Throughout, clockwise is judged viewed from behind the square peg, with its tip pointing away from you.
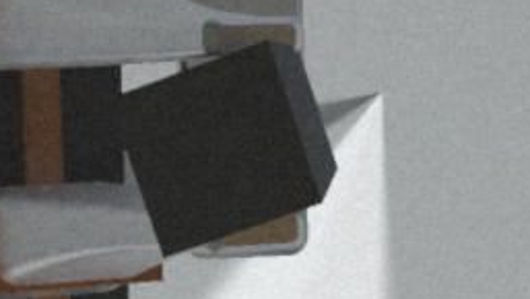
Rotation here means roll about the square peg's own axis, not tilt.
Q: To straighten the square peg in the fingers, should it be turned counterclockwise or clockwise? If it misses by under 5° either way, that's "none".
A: counterclockwise
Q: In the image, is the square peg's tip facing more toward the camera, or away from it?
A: toward
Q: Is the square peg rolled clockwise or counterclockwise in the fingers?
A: clockwise
